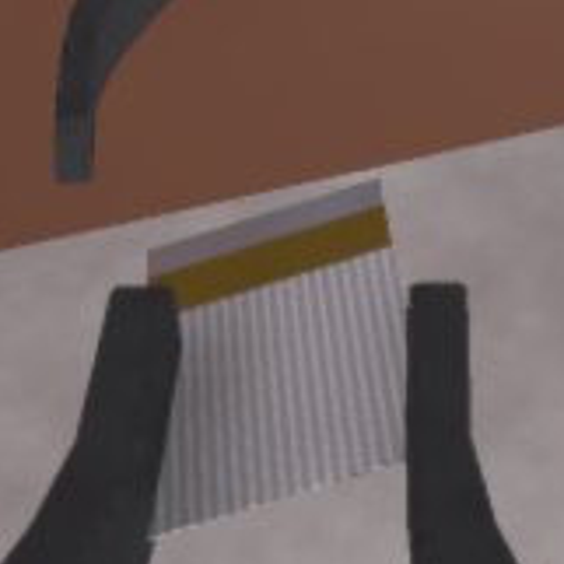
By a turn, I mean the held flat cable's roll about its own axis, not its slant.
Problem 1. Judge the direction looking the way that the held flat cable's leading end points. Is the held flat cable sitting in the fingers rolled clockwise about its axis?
no

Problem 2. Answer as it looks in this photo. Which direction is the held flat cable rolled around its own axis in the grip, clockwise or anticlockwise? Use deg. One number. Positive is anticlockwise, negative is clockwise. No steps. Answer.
14.3

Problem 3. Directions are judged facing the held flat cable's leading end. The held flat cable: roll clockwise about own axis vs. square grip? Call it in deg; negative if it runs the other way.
14.3

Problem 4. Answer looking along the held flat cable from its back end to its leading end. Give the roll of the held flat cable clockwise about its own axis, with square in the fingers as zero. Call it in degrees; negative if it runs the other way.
-14.3
